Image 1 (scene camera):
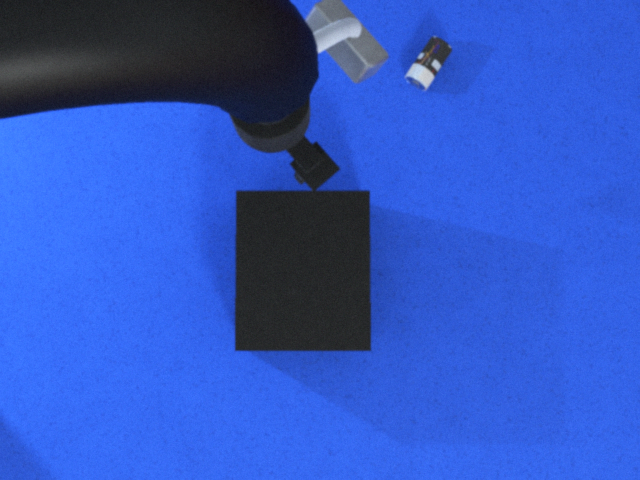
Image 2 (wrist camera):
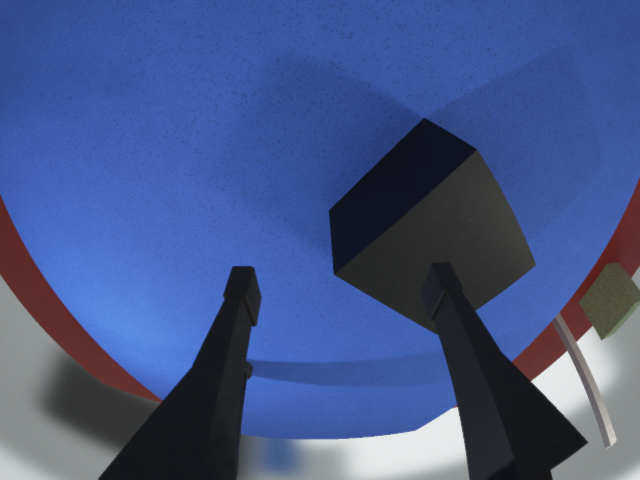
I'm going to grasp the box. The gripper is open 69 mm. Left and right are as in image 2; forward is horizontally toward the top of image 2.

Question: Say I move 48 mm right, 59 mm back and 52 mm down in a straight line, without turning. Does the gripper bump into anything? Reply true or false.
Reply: false
